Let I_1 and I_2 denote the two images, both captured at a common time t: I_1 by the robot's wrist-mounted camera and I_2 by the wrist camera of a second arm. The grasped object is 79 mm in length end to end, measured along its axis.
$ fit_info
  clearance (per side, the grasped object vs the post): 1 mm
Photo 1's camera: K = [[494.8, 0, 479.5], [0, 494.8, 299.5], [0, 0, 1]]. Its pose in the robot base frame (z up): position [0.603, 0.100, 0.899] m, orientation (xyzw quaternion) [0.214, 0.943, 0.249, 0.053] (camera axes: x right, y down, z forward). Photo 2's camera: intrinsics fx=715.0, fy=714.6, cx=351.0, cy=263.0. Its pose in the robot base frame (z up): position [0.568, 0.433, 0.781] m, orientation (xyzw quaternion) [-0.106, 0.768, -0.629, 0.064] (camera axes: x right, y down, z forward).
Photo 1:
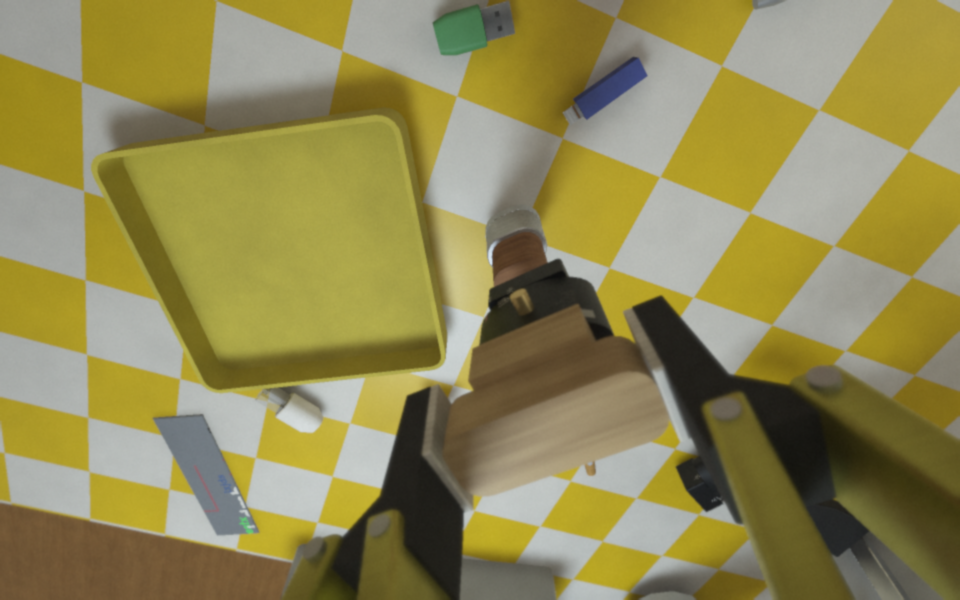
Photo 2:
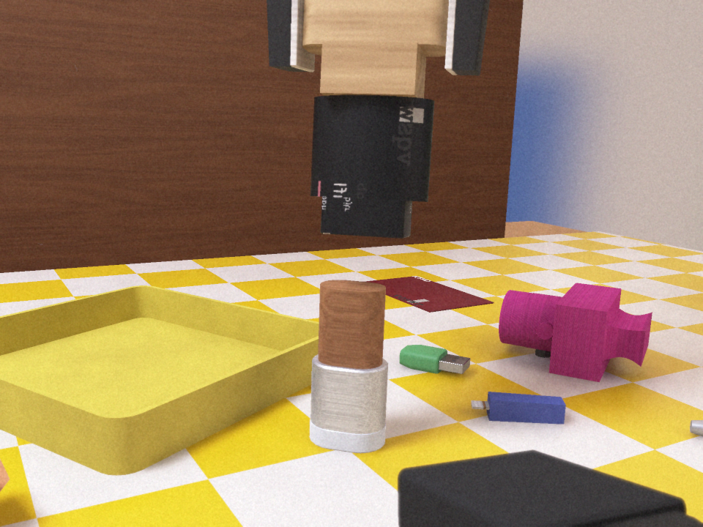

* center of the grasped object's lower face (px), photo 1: (535, 296)
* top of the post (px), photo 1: (522, 279)
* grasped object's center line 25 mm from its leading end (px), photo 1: (538, 327)
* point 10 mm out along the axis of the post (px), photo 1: (524, 291)
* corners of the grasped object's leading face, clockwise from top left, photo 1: (487, 289), (560, 256), (582, 304), (511, 333)
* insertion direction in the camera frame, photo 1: [-0.01, -0.49, 0.87]
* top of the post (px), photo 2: (352, 285)
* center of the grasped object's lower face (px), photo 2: (366, 234)
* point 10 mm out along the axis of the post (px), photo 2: (353, 258)
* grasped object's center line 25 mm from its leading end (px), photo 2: (370, 163)
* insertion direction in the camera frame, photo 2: [-0.04, 0.98, 0.20]
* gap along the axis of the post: 18.6 mm
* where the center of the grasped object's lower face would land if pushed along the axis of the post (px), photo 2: (364, 286)
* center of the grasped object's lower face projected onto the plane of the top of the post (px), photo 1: (530, 274)
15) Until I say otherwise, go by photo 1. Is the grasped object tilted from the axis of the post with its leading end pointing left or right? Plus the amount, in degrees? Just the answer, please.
2 degrees right
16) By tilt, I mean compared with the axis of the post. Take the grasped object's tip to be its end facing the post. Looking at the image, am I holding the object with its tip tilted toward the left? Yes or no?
No
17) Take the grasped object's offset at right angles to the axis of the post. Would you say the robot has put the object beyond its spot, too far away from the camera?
No
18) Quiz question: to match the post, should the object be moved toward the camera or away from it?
Away from it
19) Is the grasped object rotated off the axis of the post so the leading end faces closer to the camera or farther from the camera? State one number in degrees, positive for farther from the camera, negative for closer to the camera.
6
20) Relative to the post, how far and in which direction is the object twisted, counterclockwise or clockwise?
It's twisted 2° counterclockwise.
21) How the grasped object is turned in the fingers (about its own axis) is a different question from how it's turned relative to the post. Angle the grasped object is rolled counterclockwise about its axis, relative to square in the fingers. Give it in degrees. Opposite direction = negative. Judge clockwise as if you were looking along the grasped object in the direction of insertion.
1
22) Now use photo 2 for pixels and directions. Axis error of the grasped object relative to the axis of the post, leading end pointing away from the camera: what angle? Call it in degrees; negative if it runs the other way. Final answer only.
-7
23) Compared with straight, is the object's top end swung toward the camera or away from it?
The top end is swung away from the camera.
